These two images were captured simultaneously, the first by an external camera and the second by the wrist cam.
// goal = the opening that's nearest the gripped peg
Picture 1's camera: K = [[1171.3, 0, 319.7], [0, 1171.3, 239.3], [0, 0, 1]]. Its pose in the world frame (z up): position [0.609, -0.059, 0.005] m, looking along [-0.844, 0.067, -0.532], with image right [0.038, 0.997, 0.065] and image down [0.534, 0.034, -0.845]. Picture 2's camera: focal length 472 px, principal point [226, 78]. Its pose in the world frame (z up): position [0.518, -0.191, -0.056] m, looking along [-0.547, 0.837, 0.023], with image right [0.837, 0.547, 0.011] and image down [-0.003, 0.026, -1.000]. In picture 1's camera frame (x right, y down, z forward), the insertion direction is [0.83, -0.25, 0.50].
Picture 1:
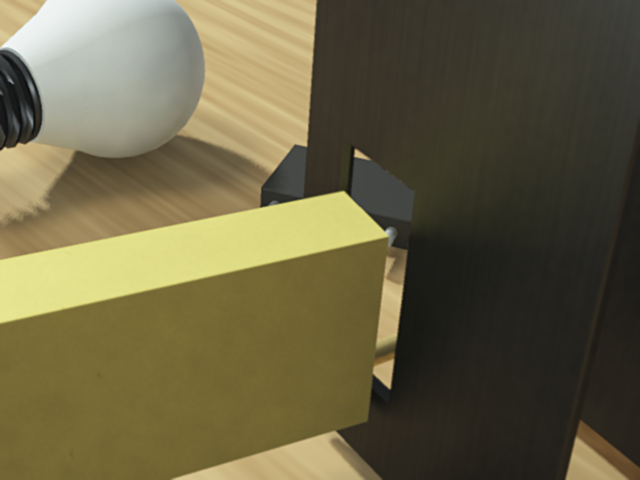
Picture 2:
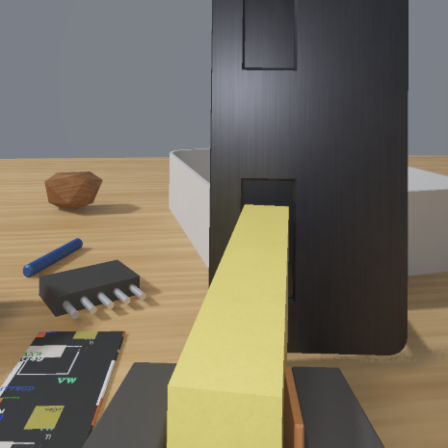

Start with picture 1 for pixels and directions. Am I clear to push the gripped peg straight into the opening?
Not yet. Swing the gripped peg's rear end 4° toward the bottom of the picture and 5° nearer to the camera, pivoting on its tip. Move the gripped peg 0.0052 m toward the top of the picture and 0.0055 m nearer to the camera. Then push it straight in.
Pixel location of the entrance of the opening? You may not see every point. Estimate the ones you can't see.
[366, 274]
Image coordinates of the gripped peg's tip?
[355, 309]
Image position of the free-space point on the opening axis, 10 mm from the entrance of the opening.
[320, 290]
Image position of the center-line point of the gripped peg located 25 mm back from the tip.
[229, 340]
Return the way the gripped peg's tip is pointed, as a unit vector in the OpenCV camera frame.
[0.89, -0.19, 0.42]
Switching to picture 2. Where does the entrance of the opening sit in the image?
[267, 240]
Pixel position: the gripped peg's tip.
[266, 261]
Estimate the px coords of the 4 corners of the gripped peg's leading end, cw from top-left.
[244, 204], [288, 206], [287, 320], [243, 316]
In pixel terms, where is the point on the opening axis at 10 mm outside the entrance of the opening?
[269, 249]
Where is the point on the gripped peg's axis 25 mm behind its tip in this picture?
[261, 290]
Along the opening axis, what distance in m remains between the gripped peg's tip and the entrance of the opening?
0.0011 m
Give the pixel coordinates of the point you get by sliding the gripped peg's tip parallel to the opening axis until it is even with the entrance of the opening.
[265, 260]
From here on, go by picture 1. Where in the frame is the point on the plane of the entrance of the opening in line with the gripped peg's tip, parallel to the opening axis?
[360, 307]
